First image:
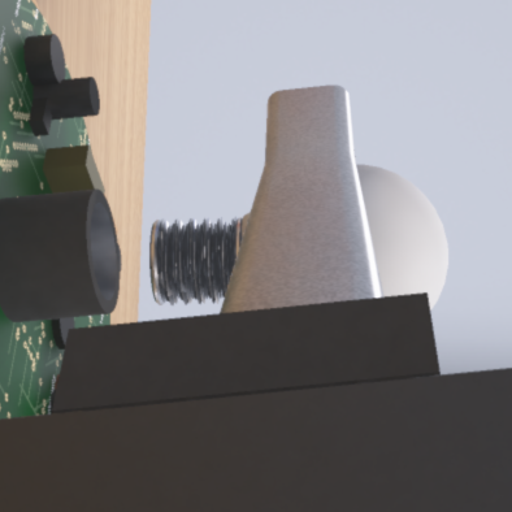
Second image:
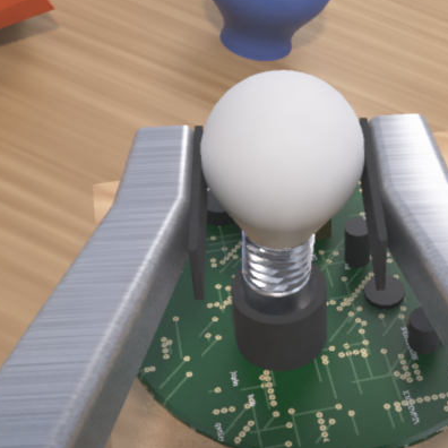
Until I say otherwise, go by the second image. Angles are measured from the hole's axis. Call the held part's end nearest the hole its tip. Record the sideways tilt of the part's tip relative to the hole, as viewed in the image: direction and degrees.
Left, 4°

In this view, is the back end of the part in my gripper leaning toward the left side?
No

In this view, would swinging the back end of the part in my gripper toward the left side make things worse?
No

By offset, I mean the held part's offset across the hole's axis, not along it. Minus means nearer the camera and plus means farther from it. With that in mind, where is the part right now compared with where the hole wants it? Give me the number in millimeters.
-4 mm

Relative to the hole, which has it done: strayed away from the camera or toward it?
toward
